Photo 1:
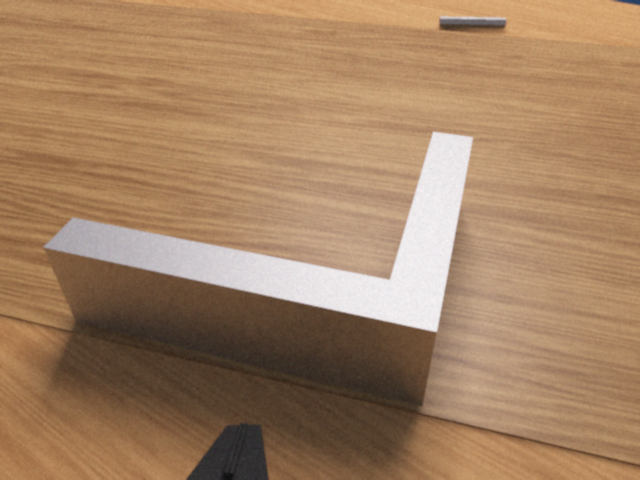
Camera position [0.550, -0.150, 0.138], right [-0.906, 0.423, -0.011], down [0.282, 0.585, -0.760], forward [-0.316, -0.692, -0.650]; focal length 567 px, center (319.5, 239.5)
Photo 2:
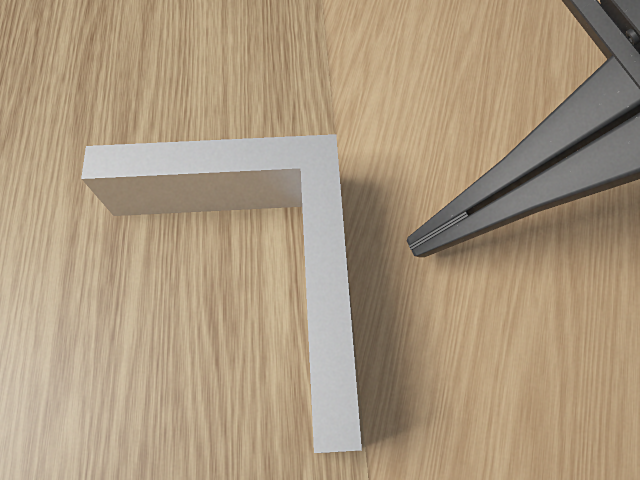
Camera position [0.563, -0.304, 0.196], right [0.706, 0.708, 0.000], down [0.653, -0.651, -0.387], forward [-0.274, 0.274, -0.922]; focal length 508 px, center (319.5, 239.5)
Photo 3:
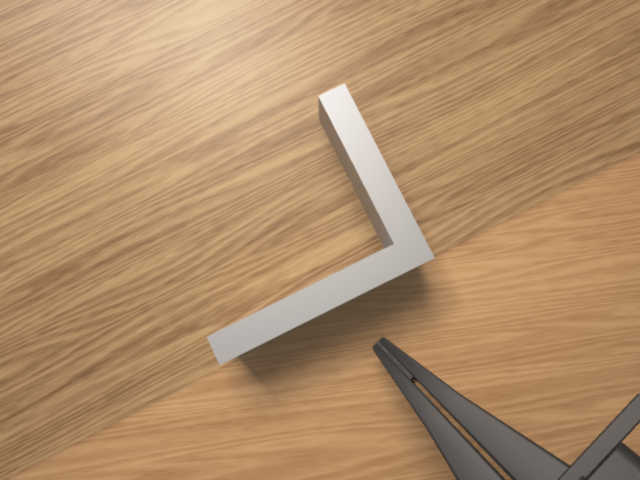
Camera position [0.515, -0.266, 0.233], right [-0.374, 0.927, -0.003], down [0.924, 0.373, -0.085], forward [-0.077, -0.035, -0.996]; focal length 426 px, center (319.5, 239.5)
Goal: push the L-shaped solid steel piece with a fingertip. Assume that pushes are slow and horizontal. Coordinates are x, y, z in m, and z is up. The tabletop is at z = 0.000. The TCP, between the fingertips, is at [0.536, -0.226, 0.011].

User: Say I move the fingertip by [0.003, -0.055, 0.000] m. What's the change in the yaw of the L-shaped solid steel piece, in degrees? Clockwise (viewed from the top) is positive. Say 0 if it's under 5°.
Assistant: 11

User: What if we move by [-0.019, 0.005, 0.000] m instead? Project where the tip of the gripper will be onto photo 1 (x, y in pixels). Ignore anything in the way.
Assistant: [324, 424]

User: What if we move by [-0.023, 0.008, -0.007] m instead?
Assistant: [340, 443]

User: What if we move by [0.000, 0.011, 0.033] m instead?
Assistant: [247, 396]

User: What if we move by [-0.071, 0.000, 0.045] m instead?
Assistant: [514, 216]
